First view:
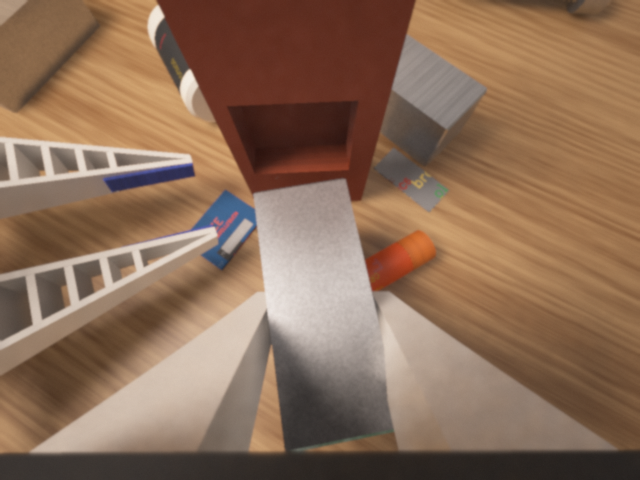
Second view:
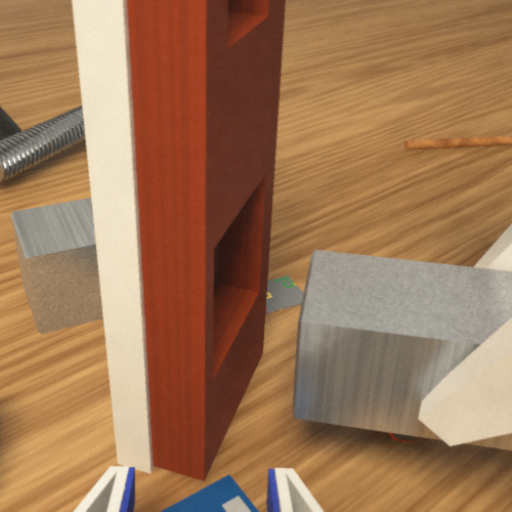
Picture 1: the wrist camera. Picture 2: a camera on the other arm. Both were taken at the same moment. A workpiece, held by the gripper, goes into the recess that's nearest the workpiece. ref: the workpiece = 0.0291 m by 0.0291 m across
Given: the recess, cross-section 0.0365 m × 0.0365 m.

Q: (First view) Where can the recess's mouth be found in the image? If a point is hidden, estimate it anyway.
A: (298, 143)
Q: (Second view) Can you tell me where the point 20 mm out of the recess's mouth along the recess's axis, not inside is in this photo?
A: (322, 291)
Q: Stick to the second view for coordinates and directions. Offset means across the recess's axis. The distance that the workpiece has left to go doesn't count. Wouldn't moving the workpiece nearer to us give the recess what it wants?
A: Yes
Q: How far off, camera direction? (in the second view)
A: 8 mm too far from the camera.
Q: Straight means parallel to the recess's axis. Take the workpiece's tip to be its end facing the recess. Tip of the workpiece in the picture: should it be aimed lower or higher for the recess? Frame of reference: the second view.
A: higher
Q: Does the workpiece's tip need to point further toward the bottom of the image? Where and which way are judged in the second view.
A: No
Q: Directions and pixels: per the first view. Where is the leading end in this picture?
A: (302, 204)
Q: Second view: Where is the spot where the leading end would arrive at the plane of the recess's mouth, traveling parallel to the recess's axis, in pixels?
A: (238, 316)
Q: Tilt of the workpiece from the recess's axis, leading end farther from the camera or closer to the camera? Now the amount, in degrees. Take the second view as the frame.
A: closer, 5°
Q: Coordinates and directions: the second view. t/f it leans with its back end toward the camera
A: false
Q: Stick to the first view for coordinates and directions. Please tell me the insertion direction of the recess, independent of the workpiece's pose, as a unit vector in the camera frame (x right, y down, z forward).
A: [-0.05, -0.95, 0.29]
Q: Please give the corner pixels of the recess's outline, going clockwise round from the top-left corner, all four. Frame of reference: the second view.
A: (266, 173), (259, 292), (212, 381), (214, 248)
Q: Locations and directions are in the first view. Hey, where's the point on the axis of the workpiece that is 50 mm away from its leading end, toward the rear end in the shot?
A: (328, 349)
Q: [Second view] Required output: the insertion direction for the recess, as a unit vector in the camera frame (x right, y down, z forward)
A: [-0.95, -0.19, 0.24]
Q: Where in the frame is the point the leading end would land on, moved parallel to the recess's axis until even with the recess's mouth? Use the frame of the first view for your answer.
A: (301, 164)
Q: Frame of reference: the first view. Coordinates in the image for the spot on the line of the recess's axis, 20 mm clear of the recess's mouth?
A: (299, 198)
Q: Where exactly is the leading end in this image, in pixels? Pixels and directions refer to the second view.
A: (301, 331)
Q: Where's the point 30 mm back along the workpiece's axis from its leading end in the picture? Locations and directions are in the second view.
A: (428, 347)
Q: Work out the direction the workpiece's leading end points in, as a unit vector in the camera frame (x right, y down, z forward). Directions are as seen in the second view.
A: [-0.98, -0.11, 0.14]
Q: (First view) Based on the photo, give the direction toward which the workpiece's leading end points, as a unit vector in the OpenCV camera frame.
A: [-0.18, -0.93, 0.31]
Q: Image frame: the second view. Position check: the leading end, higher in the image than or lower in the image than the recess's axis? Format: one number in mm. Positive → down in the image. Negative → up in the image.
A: 10
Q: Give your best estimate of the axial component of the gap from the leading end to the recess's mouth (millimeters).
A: 16 mm
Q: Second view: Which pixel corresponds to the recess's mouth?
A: (240, 273)
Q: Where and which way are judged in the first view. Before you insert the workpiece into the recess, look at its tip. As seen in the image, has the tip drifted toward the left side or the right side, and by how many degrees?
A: The left side, 7 degrees
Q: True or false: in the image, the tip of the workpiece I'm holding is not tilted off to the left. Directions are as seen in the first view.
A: False
